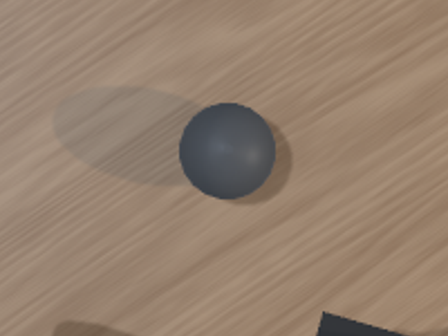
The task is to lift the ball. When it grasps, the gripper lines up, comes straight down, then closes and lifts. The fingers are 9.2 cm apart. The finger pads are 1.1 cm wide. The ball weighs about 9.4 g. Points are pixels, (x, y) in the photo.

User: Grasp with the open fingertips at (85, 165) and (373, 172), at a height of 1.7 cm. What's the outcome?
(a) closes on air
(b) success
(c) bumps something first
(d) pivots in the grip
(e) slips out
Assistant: b
